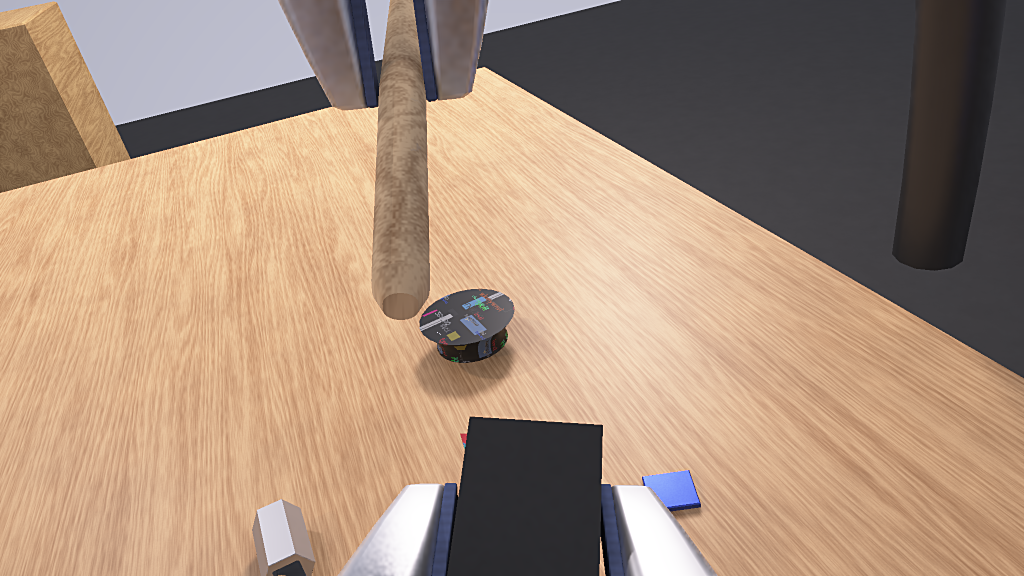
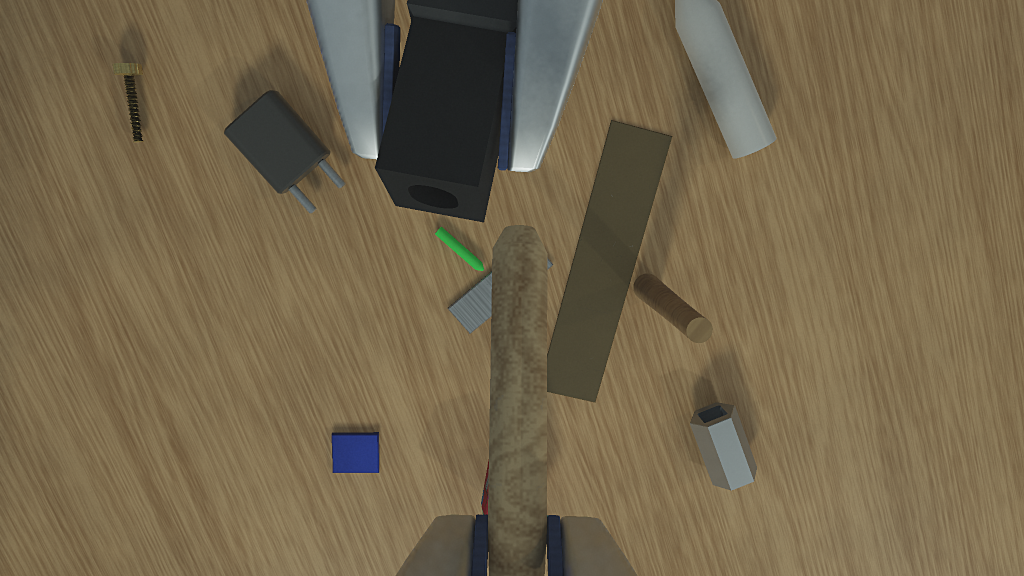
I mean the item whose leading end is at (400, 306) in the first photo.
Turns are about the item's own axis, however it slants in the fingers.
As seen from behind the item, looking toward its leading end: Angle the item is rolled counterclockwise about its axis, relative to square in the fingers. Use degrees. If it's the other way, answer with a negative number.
10

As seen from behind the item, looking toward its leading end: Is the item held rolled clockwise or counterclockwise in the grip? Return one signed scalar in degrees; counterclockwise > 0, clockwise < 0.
10

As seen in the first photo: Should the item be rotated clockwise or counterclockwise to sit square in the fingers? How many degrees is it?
counterclockwise, 10°
